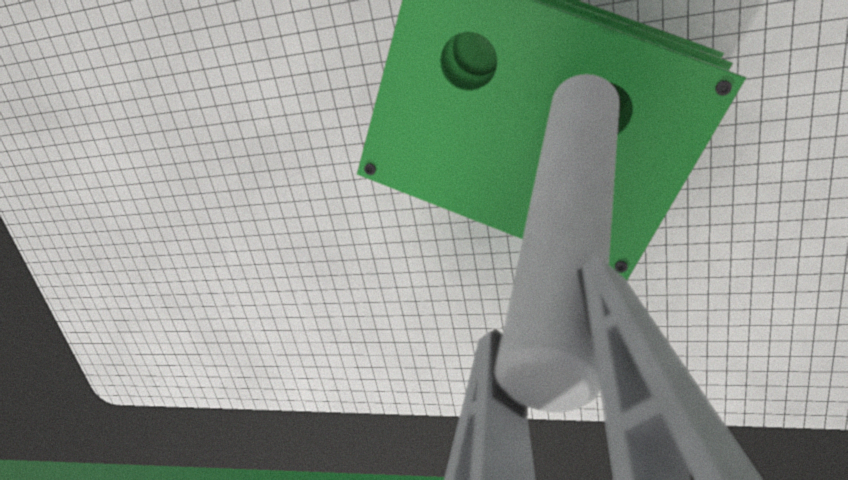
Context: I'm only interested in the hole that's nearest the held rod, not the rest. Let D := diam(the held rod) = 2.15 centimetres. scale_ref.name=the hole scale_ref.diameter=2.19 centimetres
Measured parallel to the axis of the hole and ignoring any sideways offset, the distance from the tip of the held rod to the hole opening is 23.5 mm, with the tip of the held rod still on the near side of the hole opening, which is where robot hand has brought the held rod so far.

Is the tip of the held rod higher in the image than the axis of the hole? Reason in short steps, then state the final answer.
Tip at (585, 101), hole at (601, 111)
Gap along the axis ≈ 23.5 mm
Pushed straight in, it lands at (586, 84)
Its miss has a component of 26.6 px toward the top of the picture
Scale that way ≈ 2.71 px/mm
Offset = 26.6 / 2.71 = 9.8 mm
=> Yes

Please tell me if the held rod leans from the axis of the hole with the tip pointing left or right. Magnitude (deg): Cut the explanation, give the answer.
Right, 1 degree

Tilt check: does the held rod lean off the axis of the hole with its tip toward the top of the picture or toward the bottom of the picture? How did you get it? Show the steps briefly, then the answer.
Tip at (585, 101)
50 mm back along its center line: (572, 194)
If it were straight, that would be at (582, 151)
The difference has a component of 46.6 px toward the bottom of the picture
At about 3.49 px/mm, that's 46.6 / 3.49 = 13.4 mm
Its tail end leans asin(13.4 / 50) = 16° that way, so its tip points toward the top of the picture
=> Up
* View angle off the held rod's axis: 30 degrees
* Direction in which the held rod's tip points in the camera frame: [0.26, -0.68, 0.69]
